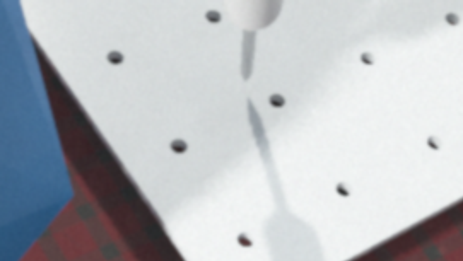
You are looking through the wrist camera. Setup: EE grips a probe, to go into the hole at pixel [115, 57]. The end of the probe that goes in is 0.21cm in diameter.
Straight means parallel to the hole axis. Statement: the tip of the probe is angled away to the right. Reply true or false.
true
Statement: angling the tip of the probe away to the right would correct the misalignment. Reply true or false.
false
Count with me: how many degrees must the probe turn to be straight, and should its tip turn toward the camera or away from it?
16 degrees, toward the camera.
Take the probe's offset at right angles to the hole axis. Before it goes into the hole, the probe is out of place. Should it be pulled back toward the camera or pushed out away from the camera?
Pushed out
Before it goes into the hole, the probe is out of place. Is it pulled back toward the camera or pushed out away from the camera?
Pulled back
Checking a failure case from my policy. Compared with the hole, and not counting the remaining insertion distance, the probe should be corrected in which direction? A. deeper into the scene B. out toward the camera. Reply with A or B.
A
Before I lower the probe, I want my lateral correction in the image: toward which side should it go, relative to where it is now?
The left.
